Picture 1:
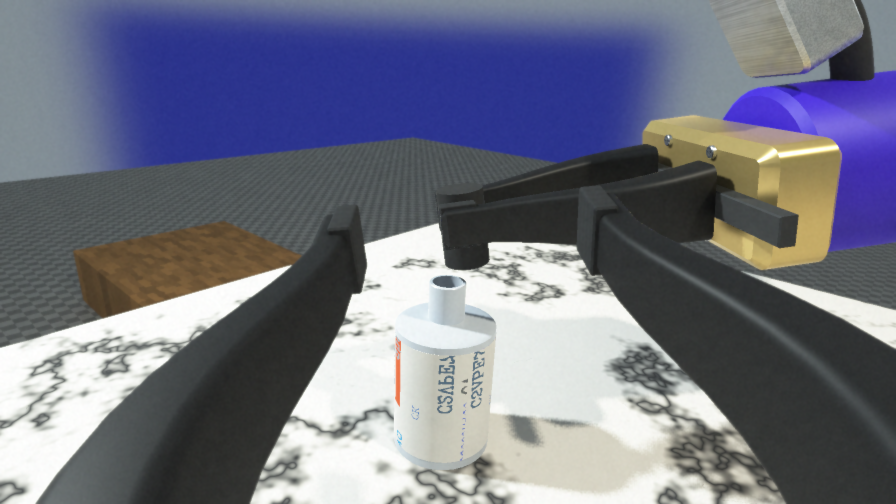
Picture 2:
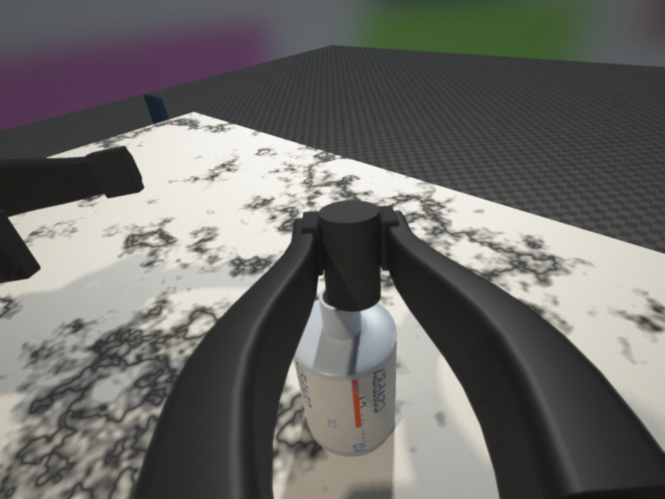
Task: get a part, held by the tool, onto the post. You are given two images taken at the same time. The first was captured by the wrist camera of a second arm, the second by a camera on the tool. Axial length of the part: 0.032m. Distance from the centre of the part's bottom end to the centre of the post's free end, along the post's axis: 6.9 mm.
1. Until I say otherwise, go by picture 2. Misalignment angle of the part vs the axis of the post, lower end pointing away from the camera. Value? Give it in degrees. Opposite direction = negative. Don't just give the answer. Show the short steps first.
If it were straight, the part would be seen about 47° from end-on
It's seen about 56° from end-on
Its rear end leans 56 - 47 = 9° farther from the camera, so its lower end points closer to the camera
=> -9
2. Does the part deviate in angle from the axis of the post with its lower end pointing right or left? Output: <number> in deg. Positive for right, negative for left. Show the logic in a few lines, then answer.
Lower end at [353, 296]
30 mm back along its center line: [349, 216]
If it were straight, that would be at [348, 223]
The difference has a component of 1.4 px right
At about 3.24 px/mm, that's 1.4 / 3.24 = 0.4 mm
Its rear end leans asin(0.4 / 30) = 1° that way, so its lower end points left
=> -1
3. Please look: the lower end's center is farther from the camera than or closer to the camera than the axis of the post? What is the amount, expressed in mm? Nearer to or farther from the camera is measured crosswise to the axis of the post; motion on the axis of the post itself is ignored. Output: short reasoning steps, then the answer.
Picture 2: lower end at [353, 296], post at [339, 295]
Picture 1: lower end at [467, 261], post at [447, 281]
Let g be the gap along the axis, d the offset away from picture 2's camera, and s the offset to the right in picture 2
s ≈ 5.2 mm
In picture 2 it looks -0.7 mm out along the axis: 0.74 g + 0.68 d - 0.02 s = -0.7
In picture 1 it looks 7.9 mm across the axis (right is positive): -1.0 d - 0.09 s = 7.9
Solving: g = 6.9 mm, d = -8.4 mm
=> Closer, 8.4 mm
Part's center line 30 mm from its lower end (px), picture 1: [459, 193]
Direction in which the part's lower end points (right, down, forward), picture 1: [0.11, 0.93, 0.34]
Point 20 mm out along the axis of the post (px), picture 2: [335, 252]
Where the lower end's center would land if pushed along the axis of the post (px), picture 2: [354, 310]
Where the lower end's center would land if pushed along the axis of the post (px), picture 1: [466, 277]
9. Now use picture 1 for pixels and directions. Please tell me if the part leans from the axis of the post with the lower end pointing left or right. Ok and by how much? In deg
Right, 9°
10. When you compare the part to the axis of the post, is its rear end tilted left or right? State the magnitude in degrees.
Left, 9°
